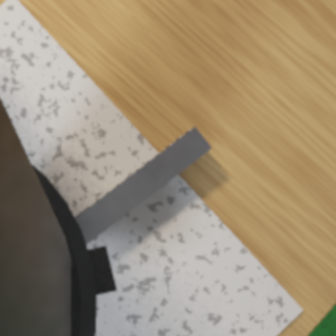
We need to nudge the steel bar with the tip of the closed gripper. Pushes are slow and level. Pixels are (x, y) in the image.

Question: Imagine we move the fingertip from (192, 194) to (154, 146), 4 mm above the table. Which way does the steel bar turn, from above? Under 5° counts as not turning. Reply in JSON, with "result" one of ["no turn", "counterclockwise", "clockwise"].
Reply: {"result": "counterclockwise"}

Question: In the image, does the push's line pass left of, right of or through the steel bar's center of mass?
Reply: Right of it

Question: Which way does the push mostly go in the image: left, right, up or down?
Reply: up
